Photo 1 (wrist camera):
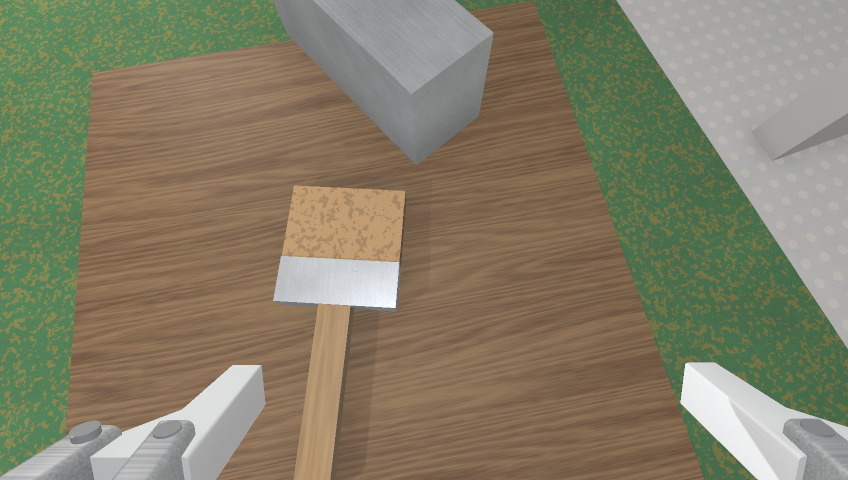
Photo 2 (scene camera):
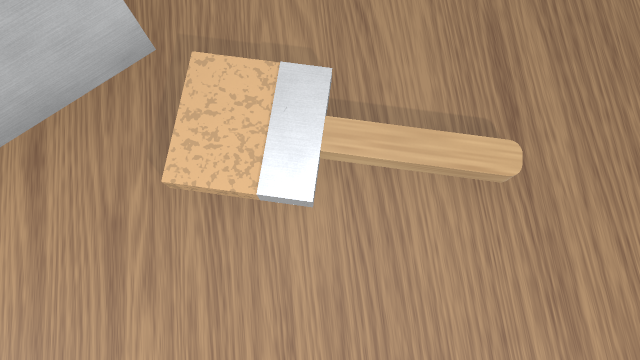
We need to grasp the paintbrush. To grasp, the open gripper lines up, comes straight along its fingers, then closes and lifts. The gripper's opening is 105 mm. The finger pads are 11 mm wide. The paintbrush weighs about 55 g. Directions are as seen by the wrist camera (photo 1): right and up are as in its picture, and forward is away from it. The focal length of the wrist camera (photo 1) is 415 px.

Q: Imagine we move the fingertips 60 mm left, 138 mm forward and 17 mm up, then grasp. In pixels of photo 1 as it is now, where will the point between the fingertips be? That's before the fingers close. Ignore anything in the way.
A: (340, 272)

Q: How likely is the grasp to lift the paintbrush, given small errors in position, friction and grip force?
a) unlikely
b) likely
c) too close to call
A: b

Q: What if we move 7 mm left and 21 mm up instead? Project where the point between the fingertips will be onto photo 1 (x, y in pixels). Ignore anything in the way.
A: (443, 300)

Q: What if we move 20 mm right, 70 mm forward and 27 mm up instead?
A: (501, 261)

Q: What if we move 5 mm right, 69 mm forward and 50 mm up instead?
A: (464, 207)

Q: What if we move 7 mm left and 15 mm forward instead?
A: (442, 366)

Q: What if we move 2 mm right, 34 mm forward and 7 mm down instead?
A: (465, 371)

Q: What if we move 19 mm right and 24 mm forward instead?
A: (524, 357)

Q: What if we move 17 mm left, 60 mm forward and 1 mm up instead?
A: (410, 330)

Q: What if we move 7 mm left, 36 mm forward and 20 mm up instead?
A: (437, 287)
